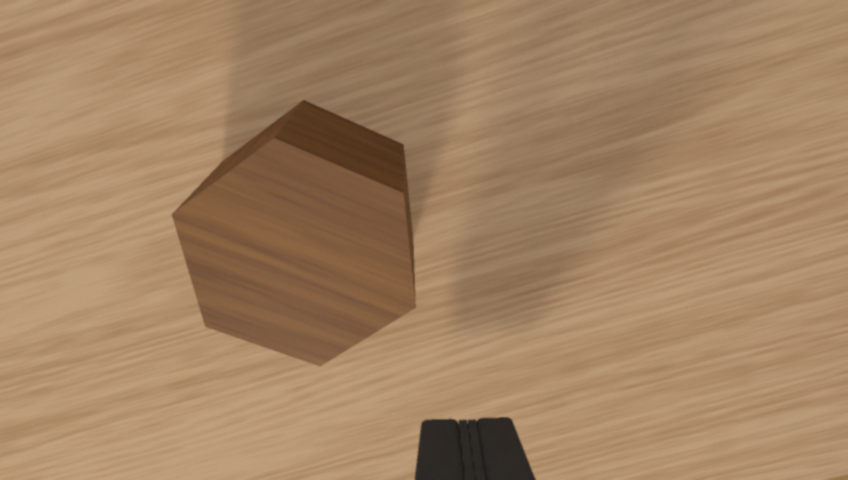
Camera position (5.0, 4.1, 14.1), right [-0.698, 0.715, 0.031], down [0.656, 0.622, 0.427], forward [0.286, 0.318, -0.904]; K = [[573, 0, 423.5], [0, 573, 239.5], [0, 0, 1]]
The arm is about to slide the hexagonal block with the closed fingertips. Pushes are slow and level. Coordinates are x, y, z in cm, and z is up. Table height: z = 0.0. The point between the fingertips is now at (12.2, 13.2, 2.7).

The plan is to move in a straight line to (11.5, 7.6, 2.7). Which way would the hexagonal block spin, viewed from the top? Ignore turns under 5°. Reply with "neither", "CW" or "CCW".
CW
